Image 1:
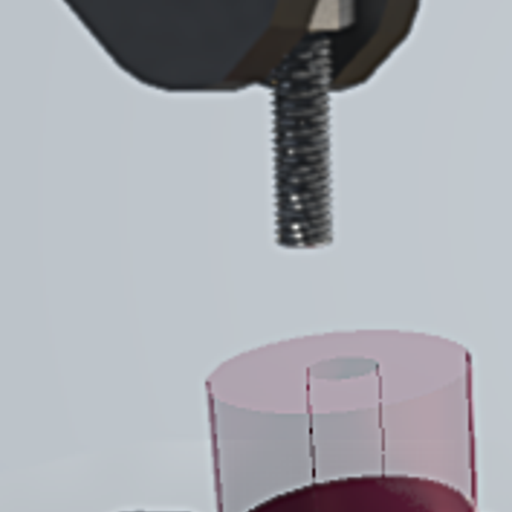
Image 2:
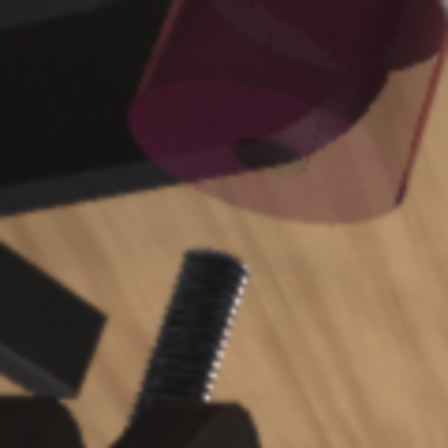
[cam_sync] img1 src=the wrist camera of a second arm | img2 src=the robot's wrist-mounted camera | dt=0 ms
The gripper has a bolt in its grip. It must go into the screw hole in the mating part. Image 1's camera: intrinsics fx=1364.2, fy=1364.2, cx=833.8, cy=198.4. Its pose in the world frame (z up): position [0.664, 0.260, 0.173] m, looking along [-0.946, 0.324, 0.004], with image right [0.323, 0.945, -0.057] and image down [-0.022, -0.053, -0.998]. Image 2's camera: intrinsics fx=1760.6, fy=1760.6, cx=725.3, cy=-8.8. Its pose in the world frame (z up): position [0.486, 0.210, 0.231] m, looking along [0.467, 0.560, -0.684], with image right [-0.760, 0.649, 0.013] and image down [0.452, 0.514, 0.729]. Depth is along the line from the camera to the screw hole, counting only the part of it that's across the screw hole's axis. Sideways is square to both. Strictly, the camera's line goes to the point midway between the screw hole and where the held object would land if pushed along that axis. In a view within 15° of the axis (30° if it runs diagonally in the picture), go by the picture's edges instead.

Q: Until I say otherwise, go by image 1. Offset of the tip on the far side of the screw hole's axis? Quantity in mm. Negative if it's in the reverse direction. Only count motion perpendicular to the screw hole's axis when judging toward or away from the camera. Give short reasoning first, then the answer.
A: Image 1: tip at (304, 242), screw hole at (342, 368)
Image 2: tip at (218, 261), screw hole at (268, 157)
Let g be the gap along the axis, d the offset away from image 1's camera, and s the offset to the right in image 1
s ≈ -2.0 mm
In image 1 it looks 8.9 mm out along the axis: 0.95 g + 0.32 d = 8.9
In image 2 it looks 6.5 mm out along the axis: 0.91 g - 0.38 d + 0.19 s = 6.5
Solving: g = 8.6 mm, d = 2.4 mm
Answer: +2.4
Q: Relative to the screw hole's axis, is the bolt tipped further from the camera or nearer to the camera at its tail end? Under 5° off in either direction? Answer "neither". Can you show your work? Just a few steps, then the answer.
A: Tip at (304, 242)
10 mm back along its center line: (300, 100)
If it were straight, that would be at (294, 99)
The difference has a component of 0.7 px nearer to the camera
At about 2.04 px/mm, that's 0.7 / 2.04 = 0.3 mm
Its tail end leans asin(0.3 / 10) = 2° that way, so its tip points further from the camera
Answer: neither
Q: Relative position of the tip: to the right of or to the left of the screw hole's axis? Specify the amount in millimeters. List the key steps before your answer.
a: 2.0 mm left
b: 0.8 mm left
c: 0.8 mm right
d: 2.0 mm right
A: Tip at (304, 242), screw hole at (342, 368)
Gap along the axis ≈ 8.6 mm
Pushed straight in, it lands at (312, 360)
Its miss has a component of 30.1 px to the left
Scale that way ≈ 15.21 px/mm
Offset = 30.1 / 15.21 = 2.0 mm
Answer: a
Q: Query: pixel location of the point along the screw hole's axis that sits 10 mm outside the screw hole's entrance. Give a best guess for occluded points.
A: (334, 228)
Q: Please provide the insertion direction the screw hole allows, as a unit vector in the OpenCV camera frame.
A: [-0.02, 0.98, 0.21]
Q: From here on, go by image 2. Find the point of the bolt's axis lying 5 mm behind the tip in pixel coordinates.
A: (191, 343)
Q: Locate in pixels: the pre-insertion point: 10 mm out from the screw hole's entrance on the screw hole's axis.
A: (216, 304)
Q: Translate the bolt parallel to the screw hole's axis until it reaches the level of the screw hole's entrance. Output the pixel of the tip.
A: (264, 133)
